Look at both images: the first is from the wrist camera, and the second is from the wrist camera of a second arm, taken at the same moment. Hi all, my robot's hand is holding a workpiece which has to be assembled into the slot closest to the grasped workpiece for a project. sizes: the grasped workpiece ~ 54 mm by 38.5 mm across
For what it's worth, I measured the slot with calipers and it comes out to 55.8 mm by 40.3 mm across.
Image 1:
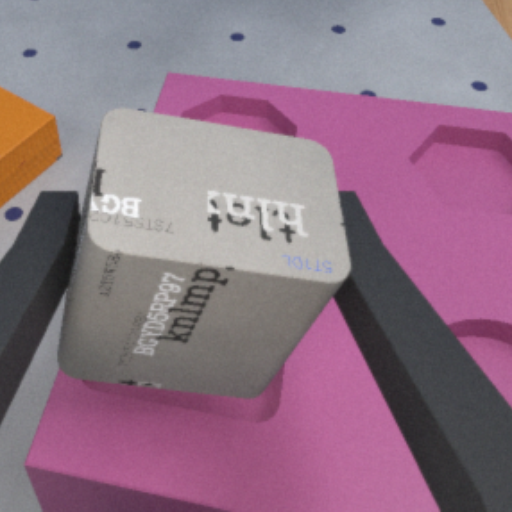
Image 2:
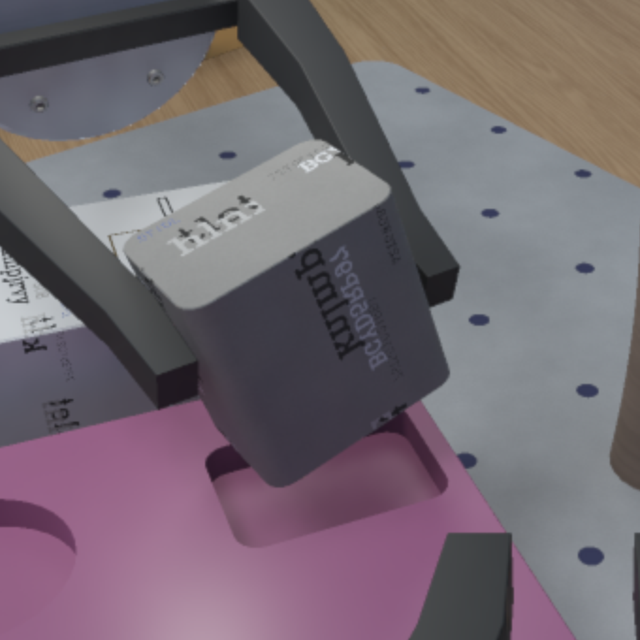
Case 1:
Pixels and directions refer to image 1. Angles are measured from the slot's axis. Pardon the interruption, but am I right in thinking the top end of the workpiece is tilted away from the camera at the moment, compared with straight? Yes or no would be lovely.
No
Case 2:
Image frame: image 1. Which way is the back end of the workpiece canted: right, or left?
It's canted right.
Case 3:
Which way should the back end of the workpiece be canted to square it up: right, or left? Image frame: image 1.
It should be canted left.
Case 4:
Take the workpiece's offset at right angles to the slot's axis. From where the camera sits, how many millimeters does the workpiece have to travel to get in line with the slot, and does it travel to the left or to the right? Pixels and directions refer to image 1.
5.9 mm, to the right
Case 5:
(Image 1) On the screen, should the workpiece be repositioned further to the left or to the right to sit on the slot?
It should be repositioned further to the right.
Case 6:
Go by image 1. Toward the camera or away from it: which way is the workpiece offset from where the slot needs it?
Toward
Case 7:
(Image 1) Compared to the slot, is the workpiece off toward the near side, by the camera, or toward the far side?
Toward the near side, 4.6 mm.
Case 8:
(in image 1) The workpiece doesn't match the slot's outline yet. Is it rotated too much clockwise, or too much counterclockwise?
It's rotated too much counterclockwise.
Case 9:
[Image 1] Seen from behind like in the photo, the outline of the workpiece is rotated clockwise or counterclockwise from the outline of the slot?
counterclockwise
